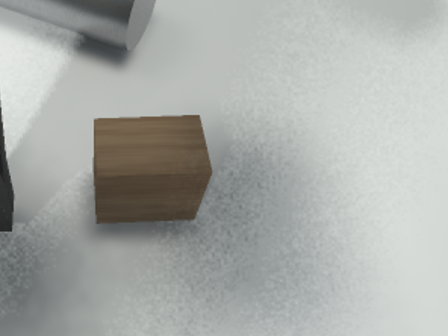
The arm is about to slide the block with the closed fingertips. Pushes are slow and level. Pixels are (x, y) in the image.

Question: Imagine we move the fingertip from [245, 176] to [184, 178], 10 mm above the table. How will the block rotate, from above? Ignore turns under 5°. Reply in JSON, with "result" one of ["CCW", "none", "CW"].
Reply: {"result": "none"}

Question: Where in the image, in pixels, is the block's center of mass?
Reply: [146, 171]

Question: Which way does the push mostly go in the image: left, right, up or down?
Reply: left
